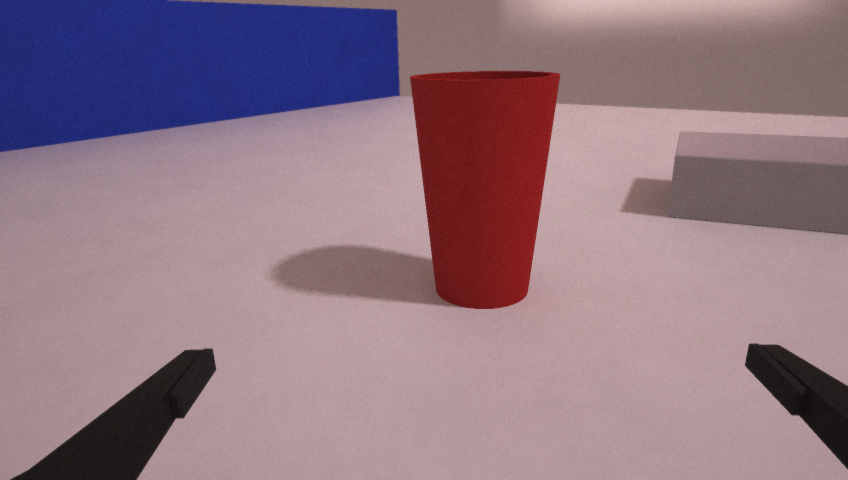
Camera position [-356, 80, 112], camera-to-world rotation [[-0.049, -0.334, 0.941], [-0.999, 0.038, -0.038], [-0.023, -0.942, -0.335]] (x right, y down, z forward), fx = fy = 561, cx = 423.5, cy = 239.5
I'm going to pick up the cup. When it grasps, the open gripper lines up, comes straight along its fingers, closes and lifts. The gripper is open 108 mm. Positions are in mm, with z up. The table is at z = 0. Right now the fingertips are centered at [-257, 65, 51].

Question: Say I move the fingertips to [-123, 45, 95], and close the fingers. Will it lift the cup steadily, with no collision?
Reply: Yes

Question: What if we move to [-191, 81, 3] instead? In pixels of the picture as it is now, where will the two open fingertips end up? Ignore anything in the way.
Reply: [247, 378] and [563, 375]

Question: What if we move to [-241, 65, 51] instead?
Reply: [235, 322] and [704, 317]
